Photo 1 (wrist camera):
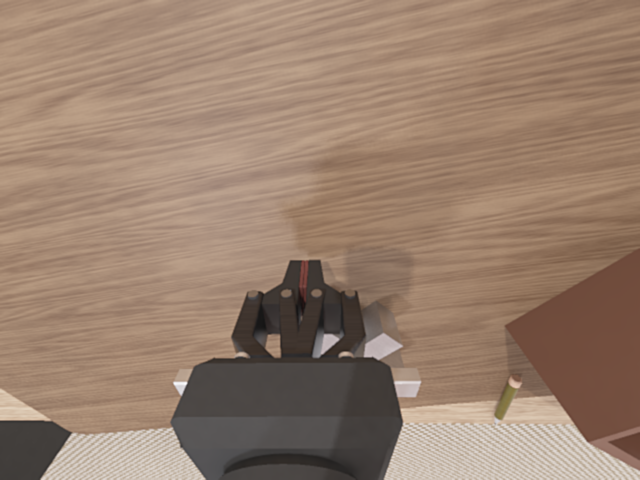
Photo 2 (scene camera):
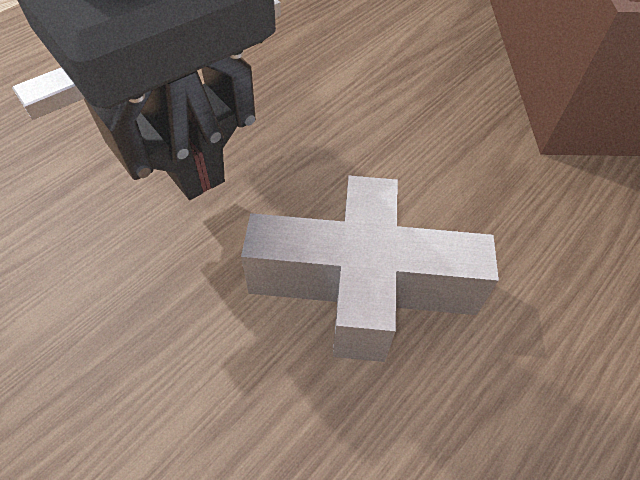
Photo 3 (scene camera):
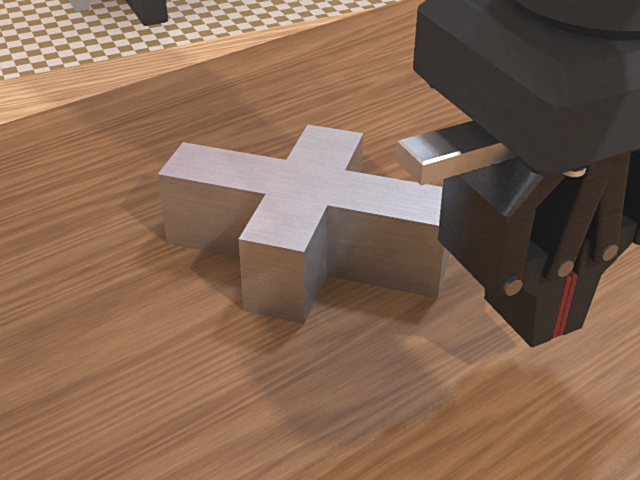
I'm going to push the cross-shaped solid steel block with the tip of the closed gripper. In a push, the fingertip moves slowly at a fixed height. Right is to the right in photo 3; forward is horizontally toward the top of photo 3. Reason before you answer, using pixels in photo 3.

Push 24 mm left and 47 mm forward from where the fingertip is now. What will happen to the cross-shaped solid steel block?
Center of mass: (306, 217)
Path: (532, 312) to (428, 209)
Looking along the push, its line passes 32 mm right of the center of mass.
Pushing on the right turns it counterclockwise.
Answer: It slides, and turns counterclockwise by about 20° (seen from above).
